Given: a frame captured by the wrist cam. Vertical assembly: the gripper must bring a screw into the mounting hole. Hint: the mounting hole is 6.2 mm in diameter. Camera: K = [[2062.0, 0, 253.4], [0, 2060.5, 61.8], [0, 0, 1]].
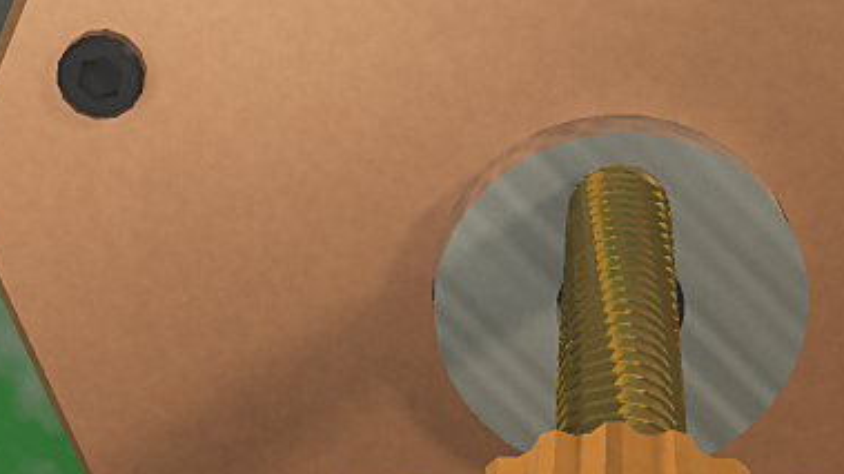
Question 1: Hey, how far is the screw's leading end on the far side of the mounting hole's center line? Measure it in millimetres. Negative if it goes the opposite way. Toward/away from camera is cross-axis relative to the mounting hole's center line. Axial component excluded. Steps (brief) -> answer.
Tip at (619, 210), mounting hole at (620, 308)
Gap along the axis ≈ 0.4 mm
Pushed straight in, it lands at (618, 207)
Its miss has a component of 98.3 px toward the camera
Scale that way ≈ 19.23 px/mm
Offset = 98.3 / 19.23 = 5.1 mm
Final answer: -5.1
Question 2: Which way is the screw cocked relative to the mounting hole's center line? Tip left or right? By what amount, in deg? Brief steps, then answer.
Tip at (619, 210)
20 mm back along its center line: (619, 392)
If it were straight, that would be at (674, 393)
The difference has a component of 52.7 px left
At about 26.13 px/mm, that's 52.7 / 26.13 = 2.0 mm
Its rear end leans asin(2.0 / 20) = 6° that way, so its tip points right
Final answer: 6 degrees right
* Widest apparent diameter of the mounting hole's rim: 129 px
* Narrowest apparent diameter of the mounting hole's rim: 117 px
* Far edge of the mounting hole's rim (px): (636, 365)
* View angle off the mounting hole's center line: 24 degrees
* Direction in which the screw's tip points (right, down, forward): [0.17, -0.29, 0.94]
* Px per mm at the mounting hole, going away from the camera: 19.0
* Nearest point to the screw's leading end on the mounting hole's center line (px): (621, 312)
